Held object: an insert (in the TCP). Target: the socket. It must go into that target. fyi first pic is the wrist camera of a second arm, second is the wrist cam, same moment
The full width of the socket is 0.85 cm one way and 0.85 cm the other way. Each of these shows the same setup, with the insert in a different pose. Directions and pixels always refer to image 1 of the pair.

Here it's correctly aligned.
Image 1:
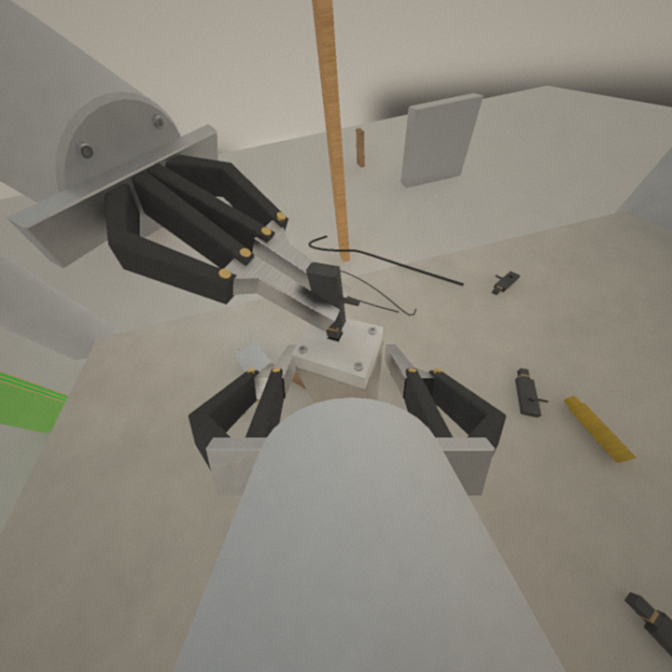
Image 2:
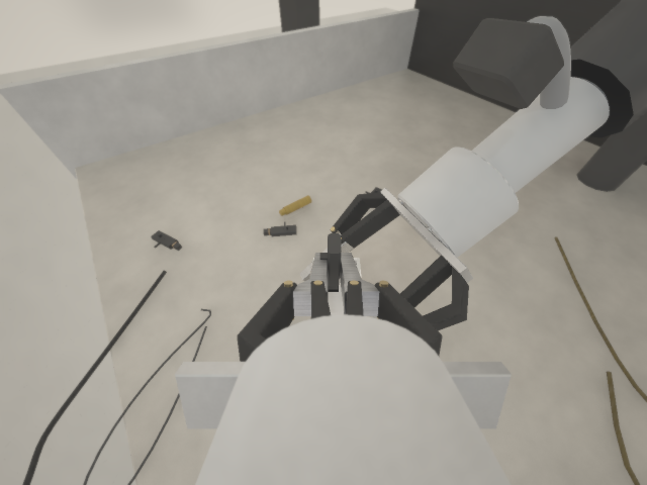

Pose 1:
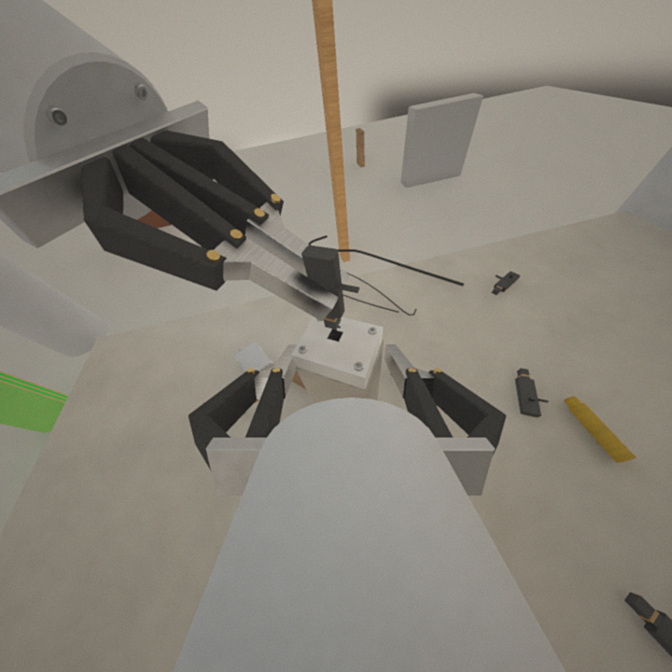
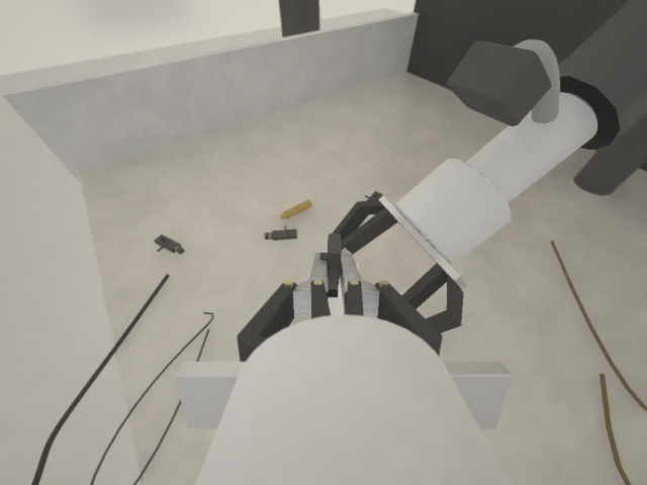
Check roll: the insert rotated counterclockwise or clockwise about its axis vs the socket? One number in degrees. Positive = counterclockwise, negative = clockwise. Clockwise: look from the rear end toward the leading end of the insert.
0

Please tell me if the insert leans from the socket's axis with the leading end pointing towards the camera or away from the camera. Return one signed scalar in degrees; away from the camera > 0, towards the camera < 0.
0

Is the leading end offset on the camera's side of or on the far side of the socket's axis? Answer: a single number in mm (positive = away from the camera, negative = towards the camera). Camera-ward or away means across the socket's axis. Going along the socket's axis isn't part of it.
0.0

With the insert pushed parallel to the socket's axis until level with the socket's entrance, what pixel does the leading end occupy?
[335, 335]

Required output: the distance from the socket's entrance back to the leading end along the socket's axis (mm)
11.8 mm

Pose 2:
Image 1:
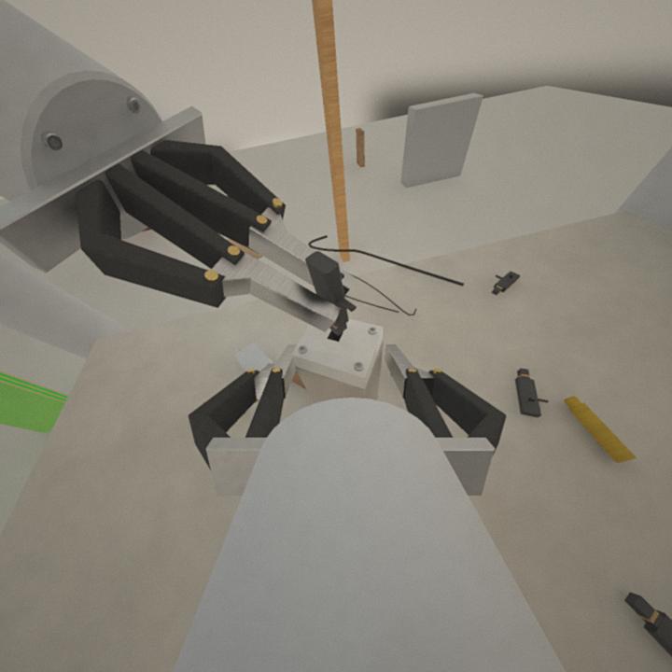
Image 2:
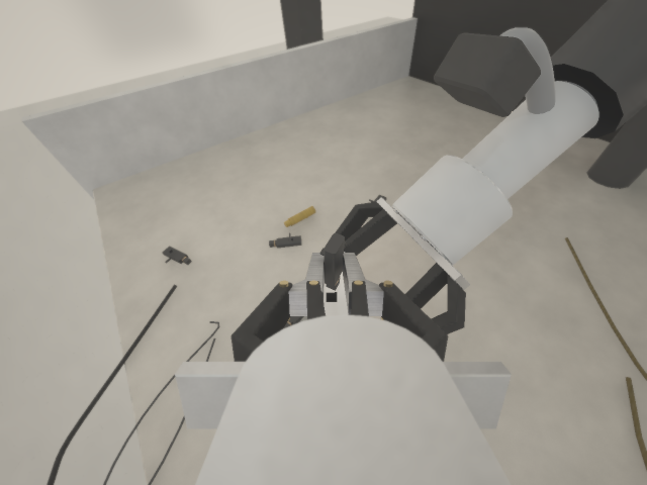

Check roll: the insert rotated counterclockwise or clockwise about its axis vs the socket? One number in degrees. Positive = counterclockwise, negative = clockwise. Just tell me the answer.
-26

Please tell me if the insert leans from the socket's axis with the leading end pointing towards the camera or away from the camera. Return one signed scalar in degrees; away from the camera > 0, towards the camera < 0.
+2

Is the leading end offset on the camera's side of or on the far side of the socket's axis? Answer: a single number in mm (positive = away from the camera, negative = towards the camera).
-3.5

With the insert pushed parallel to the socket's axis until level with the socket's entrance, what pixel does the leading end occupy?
[340, 338]

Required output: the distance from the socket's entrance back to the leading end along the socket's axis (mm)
10.7 mm

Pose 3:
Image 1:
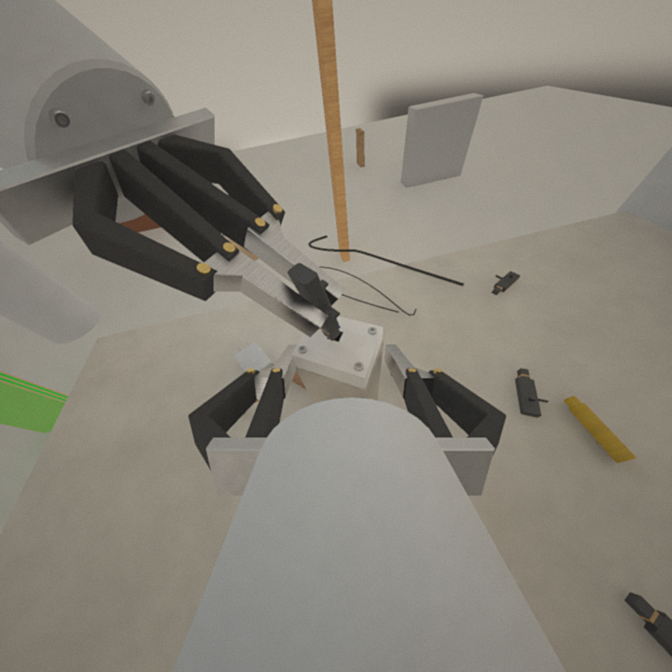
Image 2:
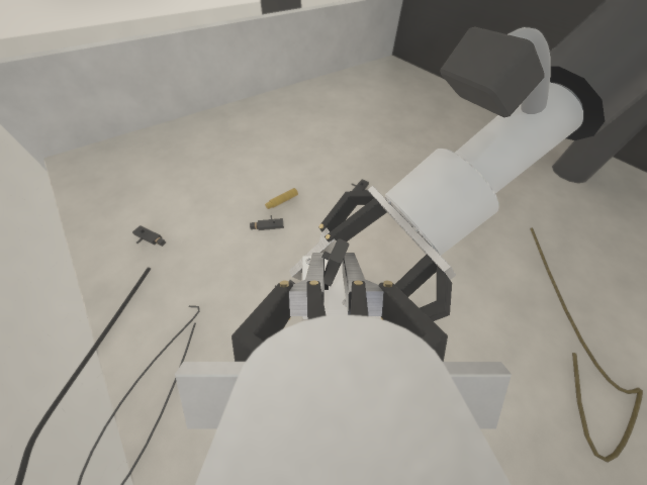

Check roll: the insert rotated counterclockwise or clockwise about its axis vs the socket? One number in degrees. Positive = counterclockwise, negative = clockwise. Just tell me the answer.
-25

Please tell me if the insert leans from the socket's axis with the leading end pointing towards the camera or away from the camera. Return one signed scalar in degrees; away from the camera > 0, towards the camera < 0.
+1

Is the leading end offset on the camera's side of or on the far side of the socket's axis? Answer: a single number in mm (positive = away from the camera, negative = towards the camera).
-3.5

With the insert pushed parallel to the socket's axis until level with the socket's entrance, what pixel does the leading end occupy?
[333, 340]

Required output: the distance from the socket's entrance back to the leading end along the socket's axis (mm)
6.4 mm
